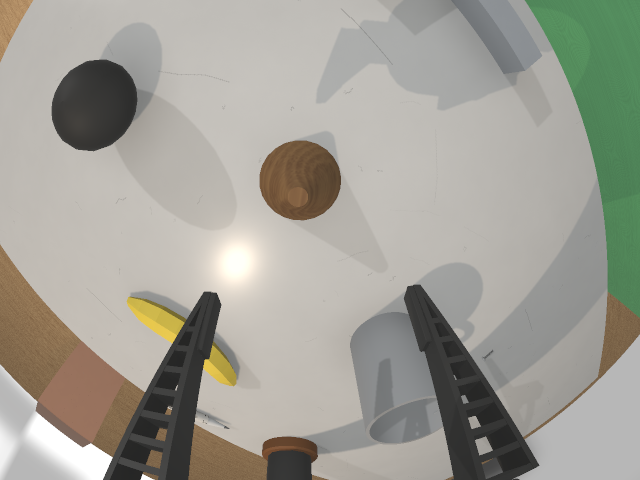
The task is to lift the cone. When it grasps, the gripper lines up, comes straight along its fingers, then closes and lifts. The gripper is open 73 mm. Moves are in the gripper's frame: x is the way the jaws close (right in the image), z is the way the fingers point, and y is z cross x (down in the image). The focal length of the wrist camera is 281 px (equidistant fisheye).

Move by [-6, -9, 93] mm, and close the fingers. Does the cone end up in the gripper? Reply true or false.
false

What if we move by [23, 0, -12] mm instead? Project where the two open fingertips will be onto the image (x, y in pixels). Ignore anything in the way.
[273, 324] and [465, 310]

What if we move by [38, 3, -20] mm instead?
[318, 346] and [499, 324]
